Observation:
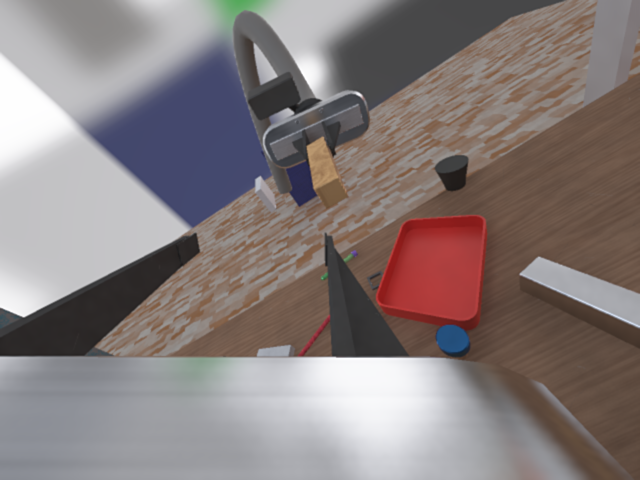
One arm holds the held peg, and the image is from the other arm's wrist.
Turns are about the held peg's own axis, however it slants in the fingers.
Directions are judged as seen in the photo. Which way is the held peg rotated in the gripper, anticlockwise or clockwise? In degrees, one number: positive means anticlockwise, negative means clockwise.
7
